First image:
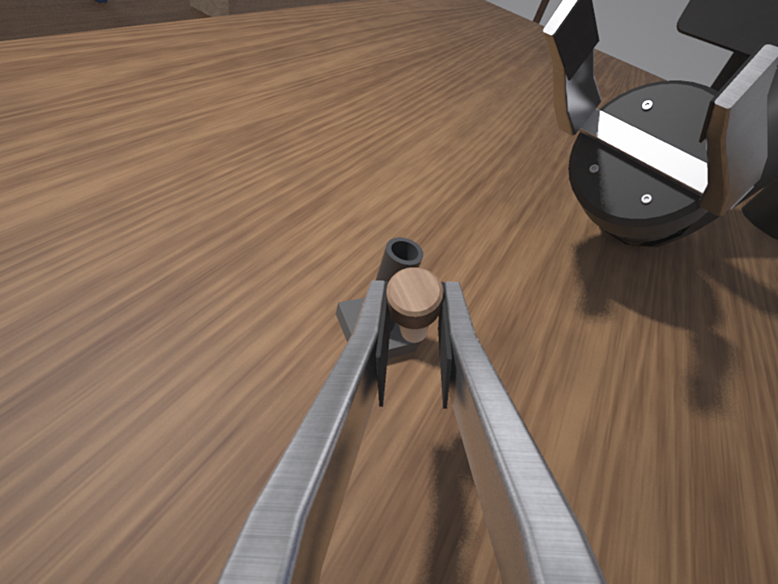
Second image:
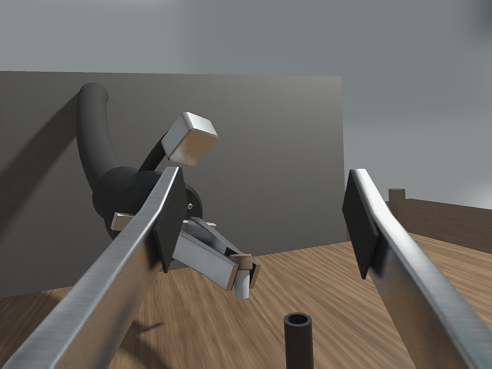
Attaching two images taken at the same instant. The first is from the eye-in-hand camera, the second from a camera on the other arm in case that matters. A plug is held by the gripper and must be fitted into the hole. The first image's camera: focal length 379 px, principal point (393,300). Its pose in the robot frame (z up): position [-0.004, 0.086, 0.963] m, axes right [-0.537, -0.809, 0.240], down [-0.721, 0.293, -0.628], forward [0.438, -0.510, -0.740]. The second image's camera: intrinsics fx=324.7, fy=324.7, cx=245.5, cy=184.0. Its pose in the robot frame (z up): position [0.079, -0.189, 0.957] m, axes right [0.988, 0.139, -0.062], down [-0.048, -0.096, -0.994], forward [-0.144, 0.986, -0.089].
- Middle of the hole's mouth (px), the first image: (404,250)
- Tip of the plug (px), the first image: (414,330)
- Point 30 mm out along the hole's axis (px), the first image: (426,190)
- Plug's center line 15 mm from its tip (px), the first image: (414,310)
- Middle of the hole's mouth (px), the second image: (297,319)
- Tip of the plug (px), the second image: (241,297)
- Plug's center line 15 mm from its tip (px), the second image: (241,274)
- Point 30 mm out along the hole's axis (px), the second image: (295,269)
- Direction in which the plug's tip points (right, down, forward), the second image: [0.03, 0.96, -0.26]
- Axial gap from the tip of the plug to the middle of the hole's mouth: 2.6 mm
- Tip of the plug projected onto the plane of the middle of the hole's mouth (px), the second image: (242,301)
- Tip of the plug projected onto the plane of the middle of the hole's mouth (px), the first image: (411,334)
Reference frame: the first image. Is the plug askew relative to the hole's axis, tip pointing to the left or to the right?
Right
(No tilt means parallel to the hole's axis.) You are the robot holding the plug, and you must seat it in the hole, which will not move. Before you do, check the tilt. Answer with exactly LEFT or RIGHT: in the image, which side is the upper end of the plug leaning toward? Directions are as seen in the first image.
LEFT
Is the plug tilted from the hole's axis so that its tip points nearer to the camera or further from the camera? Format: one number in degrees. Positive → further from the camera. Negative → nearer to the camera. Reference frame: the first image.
17
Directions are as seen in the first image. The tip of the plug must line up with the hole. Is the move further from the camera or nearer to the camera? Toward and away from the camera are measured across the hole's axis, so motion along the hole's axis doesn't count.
Further
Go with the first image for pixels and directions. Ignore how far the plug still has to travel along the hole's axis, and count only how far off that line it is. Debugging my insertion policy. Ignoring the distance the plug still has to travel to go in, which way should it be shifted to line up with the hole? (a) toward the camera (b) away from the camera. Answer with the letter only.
b
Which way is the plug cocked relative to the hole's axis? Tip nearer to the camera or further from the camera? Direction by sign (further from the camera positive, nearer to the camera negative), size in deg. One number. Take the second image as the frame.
-20
